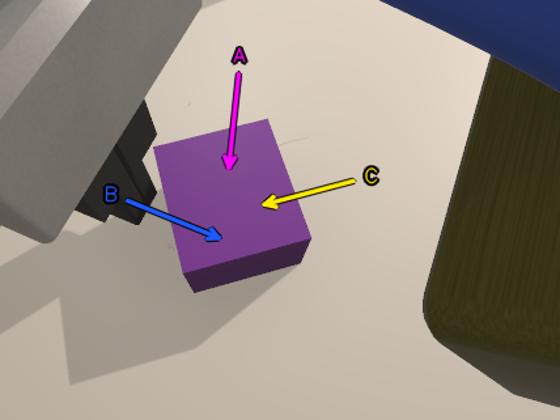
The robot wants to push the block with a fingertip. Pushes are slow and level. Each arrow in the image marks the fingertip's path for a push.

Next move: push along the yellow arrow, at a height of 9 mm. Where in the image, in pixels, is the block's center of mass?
(230, 207)

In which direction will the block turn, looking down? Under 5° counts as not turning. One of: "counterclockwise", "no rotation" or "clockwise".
no rotation
